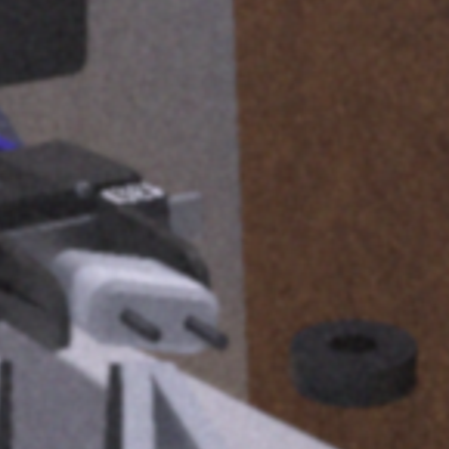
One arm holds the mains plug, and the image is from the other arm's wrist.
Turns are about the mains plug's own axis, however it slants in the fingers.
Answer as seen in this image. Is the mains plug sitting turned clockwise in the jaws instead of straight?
Yes
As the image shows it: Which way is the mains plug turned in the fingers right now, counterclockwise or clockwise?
Clockwise
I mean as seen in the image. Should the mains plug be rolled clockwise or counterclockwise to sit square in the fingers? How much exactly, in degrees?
18° counterclockwise
